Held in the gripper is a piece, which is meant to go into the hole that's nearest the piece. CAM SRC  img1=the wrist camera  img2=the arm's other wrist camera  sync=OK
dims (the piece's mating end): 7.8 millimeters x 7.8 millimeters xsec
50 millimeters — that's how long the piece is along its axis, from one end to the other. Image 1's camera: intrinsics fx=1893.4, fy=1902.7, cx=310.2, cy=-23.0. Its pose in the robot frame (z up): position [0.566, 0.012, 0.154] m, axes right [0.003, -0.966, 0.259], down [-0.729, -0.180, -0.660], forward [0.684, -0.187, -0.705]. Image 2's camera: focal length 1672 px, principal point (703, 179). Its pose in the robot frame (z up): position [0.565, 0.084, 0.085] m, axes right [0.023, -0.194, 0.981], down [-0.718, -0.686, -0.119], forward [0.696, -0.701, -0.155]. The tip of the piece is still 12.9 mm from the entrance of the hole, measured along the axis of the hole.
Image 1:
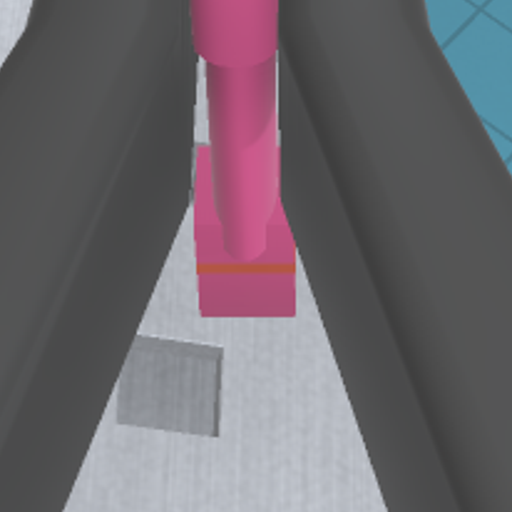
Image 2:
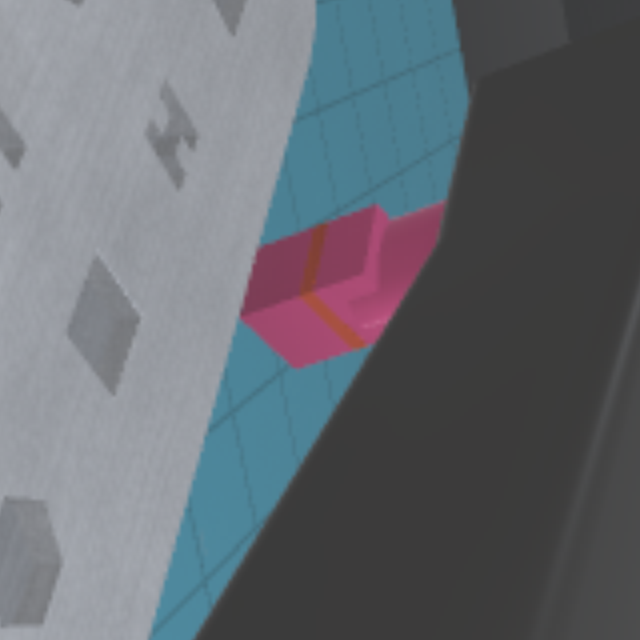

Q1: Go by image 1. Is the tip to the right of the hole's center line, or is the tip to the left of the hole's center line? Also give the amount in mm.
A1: 2.7 mm right
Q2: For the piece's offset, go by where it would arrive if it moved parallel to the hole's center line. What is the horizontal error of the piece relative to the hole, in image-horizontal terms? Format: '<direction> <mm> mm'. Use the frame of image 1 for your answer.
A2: right 2.7 mm
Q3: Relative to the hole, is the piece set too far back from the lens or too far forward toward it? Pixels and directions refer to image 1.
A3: Too far back from the lens, 3.9 mm.
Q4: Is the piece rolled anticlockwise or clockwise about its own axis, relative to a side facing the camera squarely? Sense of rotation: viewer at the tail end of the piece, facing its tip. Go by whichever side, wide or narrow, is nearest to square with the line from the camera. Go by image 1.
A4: clockwise
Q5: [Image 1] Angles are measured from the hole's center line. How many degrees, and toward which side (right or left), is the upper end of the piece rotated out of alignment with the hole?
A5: 14.8° to the left
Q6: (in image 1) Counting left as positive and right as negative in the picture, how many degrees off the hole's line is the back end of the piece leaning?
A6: 14.8°
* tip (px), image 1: (248, 279)
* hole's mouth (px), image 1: (170, 383)
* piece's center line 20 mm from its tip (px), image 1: (242, 123)
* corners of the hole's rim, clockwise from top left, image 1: (124, 331), (222, 346), (219, 436), (116, 422)
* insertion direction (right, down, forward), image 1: [-0.26, 0.66, 0.70]
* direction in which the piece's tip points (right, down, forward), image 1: [0.00, 0.70, 0.71]
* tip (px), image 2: (274, 309)
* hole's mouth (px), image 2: (106, 324)
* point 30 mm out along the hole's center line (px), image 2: (447, 285)
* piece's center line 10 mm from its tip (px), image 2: (371, 275)
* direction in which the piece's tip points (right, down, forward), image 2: [-0.90, 0.31, 0.31]
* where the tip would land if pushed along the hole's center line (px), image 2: (134, 325)
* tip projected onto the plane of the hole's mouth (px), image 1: (214, 360)
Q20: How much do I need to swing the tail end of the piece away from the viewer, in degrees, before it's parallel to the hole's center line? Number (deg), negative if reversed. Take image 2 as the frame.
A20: +10.3
